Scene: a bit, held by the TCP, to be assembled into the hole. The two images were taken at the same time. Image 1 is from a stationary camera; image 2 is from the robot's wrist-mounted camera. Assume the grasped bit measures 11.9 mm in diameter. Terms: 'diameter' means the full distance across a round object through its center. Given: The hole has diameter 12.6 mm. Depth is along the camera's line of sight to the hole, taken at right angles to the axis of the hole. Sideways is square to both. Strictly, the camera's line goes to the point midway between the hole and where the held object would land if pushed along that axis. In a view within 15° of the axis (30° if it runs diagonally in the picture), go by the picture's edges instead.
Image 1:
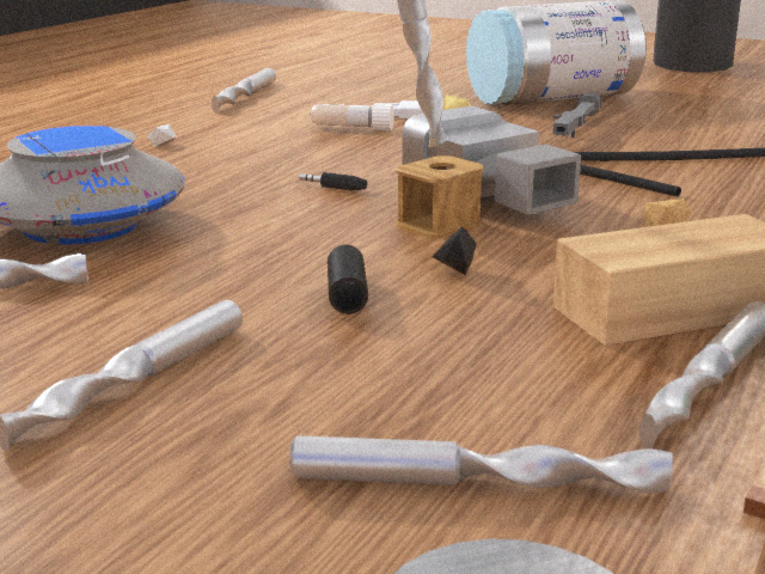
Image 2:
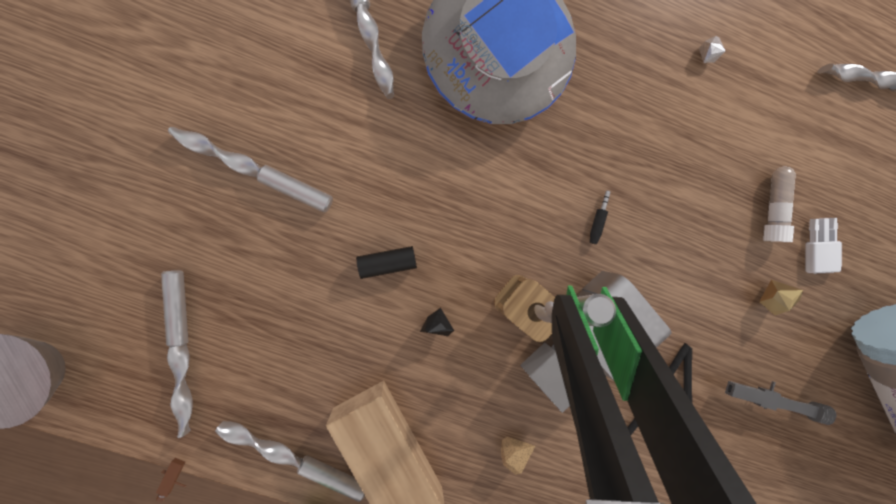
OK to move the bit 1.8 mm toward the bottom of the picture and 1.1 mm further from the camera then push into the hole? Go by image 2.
Not yet. Tilt the bit's back end 6° toward the bottom of the picture and 11° further from the camera, pivoting on its leading end. Then make that move, and slide it straight in.
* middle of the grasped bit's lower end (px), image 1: [438, 142]
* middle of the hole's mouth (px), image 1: [442, 166]
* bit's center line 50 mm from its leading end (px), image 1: [417, 36]
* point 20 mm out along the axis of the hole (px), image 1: [443, 123]
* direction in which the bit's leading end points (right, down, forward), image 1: [0.20, 0.87, 0.45]
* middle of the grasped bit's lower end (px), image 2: [542, 312]
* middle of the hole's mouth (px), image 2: [537, 312]
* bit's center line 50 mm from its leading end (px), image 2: [563, 311]
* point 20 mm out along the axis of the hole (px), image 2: [547, 318]
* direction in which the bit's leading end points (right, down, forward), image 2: [0.02, 0.15, 0.99]
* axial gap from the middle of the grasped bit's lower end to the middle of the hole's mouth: 11.2 mm
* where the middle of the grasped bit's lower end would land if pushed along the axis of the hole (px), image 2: [537, 308]
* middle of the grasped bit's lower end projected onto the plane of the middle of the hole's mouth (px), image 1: [437, 166]
